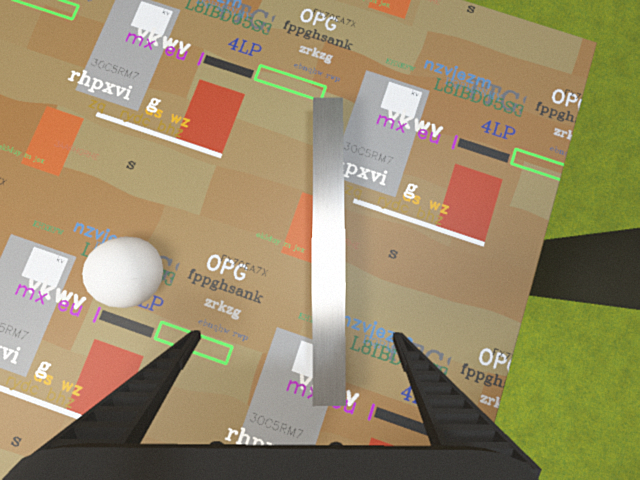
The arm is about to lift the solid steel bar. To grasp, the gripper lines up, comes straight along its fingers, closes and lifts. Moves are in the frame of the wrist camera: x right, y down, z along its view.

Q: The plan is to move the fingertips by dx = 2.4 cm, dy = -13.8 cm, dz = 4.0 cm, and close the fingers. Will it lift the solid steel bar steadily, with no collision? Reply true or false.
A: false

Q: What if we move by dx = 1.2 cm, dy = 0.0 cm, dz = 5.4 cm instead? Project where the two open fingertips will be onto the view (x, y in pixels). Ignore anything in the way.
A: [246, 310] and [390, 312]

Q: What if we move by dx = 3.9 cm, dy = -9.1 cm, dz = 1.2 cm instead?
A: [274, 176] and [452, 178]

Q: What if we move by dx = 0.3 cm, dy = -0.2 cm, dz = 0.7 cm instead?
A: [212, 326] and [395, 328]
